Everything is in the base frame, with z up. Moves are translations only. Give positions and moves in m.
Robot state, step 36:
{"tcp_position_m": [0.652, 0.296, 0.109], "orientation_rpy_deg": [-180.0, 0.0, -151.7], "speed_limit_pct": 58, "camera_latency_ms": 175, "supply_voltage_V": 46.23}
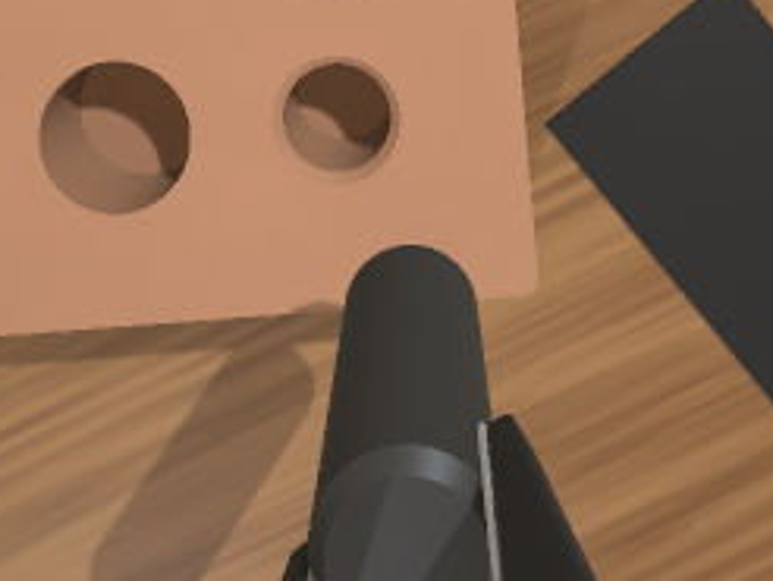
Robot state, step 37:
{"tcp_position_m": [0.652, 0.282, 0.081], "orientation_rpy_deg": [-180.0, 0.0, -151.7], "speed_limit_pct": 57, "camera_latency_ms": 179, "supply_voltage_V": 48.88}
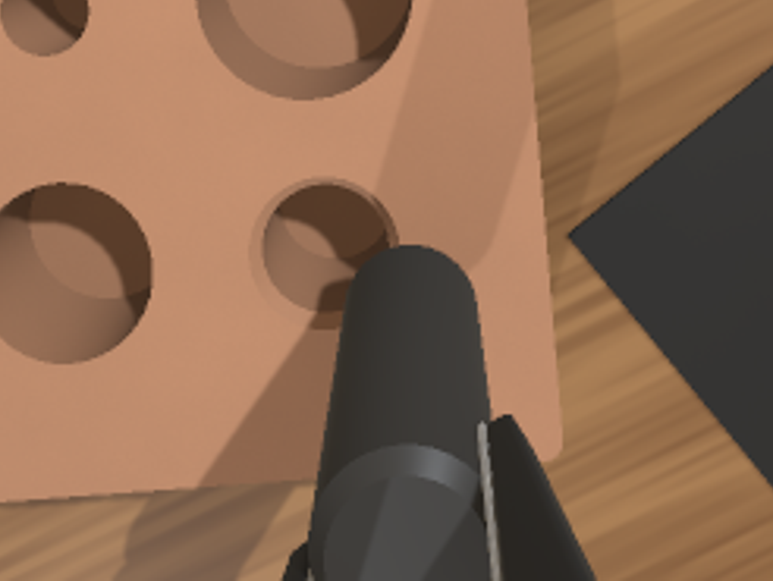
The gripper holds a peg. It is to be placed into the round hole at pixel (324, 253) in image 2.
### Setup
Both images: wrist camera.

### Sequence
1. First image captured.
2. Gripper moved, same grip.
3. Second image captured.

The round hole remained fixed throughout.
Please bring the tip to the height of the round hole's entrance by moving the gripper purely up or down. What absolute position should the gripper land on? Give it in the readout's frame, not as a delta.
[0.652, 0.282, 0.076]
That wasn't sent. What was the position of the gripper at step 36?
[0.652, 0.296, 0.109]
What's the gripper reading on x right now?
0.652 m
